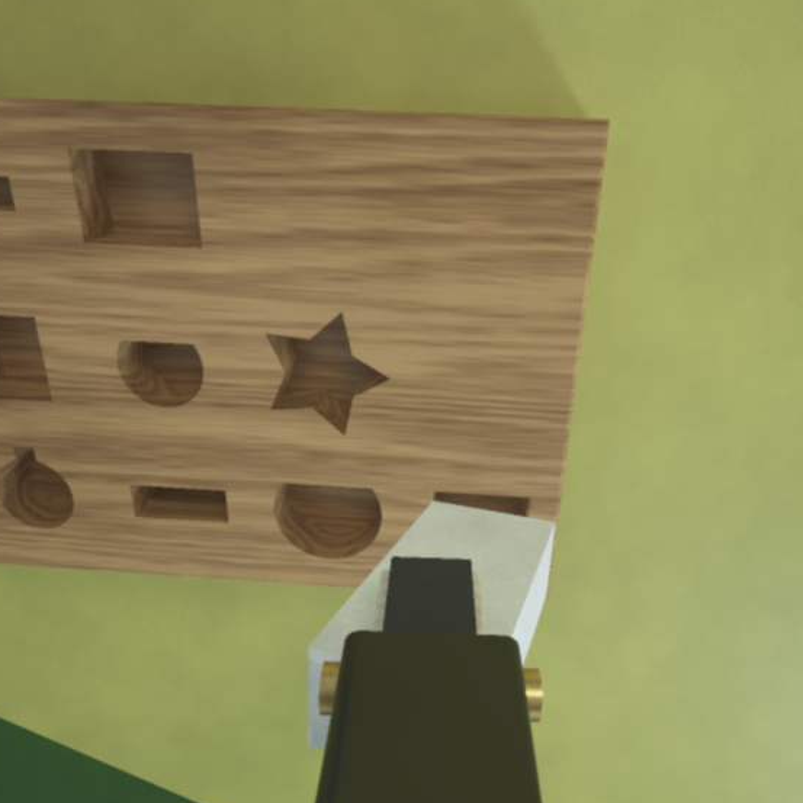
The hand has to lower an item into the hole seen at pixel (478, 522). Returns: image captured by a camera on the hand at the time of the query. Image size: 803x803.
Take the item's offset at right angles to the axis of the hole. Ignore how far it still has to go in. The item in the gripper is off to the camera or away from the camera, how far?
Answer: To the camera, 21.4 mm.
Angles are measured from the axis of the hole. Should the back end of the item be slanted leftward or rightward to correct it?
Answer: It should be slanted rightward.
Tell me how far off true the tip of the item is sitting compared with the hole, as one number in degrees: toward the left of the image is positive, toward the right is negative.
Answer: -14°
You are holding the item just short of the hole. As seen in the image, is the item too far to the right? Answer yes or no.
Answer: Yes
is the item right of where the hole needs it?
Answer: yes
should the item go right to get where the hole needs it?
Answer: no
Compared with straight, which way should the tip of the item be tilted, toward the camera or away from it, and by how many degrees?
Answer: Toward the camera, 8°
